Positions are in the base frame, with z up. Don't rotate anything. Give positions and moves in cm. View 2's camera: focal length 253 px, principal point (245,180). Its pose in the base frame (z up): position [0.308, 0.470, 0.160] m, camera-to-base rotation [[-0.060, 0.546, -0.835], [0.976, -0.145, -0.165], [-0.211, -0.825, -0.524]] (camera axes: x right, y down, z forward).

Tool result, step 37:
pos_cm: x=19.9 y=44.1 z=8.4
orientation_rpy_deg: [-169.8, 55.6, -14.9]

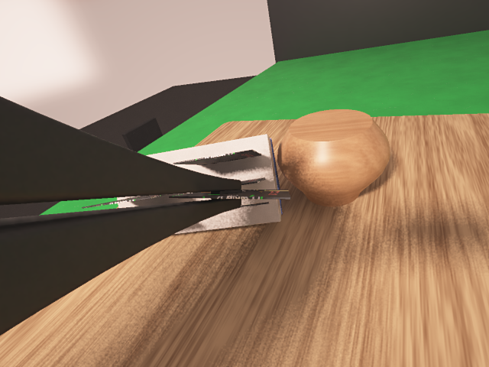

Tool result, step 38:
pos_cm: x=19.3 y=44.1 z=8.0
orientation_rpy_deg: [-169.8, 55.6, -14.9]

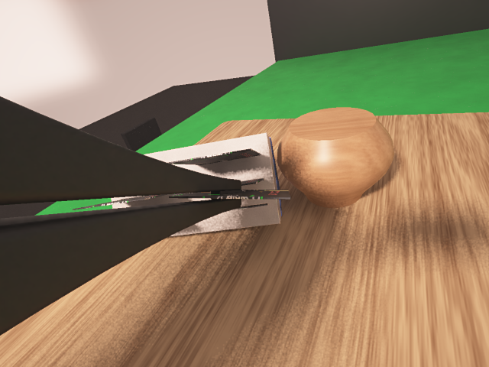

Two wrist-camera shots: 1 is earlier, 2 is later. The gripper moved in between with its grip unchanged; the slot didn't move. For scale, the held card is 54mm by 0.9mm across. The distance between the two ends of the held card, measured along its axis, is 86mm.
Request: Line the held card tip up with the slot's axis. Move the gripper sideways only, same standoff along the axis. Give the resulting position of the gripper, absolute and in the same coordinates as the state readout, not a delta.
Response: x=20.0 y=42.3 z=6.8
